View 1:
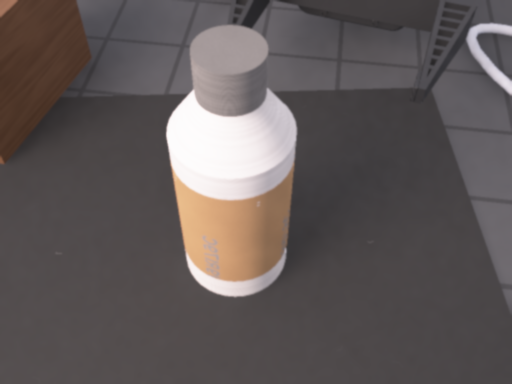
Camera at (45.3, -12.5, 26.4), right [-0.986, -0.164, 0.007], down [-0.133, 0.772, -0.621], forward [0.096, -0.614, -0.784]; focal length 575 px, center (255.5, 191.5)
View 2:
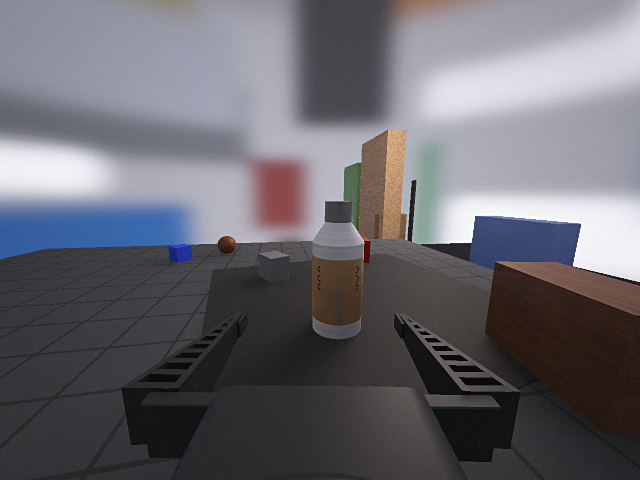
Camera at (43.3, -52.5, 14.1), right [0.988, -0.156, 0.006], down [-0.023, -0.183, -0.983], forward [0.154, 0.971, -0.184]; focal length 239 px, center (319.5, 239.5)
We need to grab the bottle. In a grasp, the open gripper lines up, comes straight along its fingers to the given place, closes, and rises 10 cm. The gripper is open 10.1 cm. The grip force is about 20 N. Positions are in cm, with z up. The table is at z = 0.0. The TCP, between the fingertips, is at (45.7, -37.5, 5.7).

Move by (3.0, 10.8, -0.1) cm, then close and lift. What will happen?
It's held firmly, and lifts cleanly.

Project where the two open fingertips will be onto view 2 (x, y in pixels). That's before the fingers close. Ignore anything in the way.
(287, 269) and (375, 270)

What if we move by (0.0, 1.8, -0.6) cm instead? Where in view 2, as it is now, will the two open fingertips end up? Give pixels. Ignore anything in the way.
(251, 313) and (382, 315)

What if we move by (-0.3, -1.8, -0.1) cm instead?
(238, 335) and (403, 336)

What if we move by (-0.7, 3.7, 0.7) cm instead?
(244, 288) and (366, 289)
